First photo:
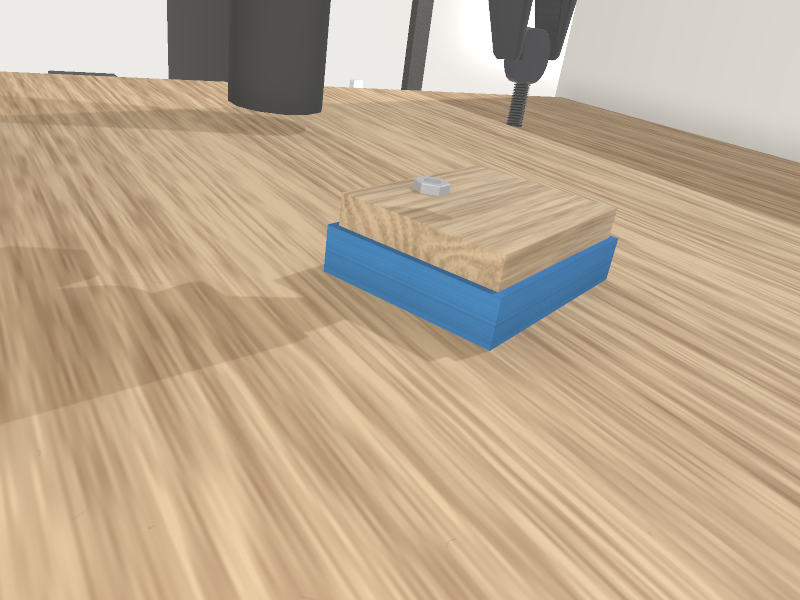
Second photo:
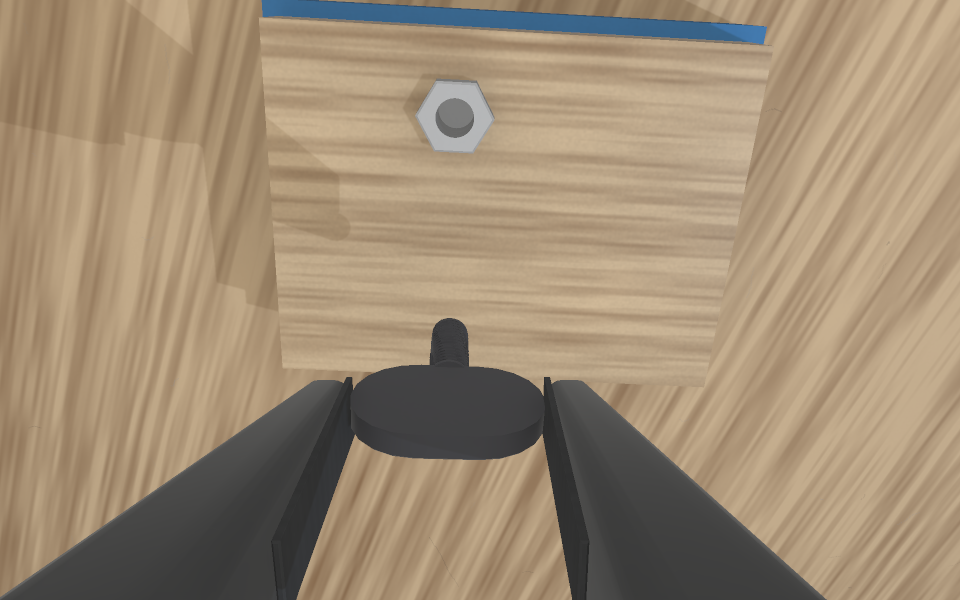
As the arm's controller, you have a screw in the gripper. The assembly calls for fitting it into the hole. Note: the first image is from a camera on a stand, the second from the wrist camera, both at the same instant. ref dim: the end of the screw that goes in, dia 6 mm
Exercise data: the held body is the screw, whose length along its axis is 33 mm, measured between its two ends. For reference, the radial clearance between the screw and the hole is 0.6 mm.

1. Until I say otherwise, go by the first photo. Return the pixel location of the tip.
(514, 125)
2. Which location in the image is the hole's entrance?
(432, 180)
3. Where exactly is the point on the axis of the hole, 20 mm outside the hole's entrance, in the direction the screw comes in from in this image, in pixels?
(440, 130)
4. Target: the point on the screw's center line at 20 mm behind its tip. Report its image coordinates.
(525, 66)
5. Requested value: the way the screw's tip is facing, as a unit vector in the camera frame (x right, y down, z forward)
[-0.14, 0.91, 0.40]
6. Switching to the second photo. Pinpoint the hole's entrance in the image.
(454, 118)
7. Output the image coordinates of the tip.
(450, 333)
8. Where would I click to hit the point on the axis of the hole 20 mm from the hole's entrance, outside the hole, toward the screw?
(450, 137)
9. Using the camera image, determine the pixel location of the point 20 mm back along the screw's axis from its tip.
(448, 395)
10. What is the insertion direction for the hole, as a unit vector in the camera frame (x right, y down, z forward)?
[0.00, -0.39, 0.92]
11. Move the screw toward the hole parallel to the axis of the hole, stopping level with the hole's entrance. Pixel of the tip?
(455, 271)
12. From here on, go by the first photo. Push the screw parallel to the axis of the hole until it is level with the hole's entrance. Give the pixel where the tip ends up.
(498, 201)
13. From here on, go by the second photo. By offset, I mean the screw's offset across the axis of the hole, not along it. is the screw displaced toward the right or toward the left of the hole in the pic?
toward the right
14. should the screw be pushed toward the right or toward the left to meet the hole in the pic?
toward the left
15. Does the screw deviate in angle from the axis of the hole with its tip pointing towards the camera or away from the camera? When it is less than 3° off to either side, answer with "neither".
neither
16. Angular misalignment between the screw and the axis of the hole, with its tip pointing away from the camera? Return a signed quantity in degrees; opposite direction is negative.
1
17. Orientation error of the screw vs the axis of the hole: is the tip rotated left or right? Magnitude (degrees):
2° left
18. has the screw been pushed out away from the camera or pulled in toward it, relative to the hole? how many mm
pushed out away from the camera, 30 mm
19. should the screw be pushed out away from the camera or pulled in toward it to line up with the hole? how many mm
pulled in toward the camera, 30 mm
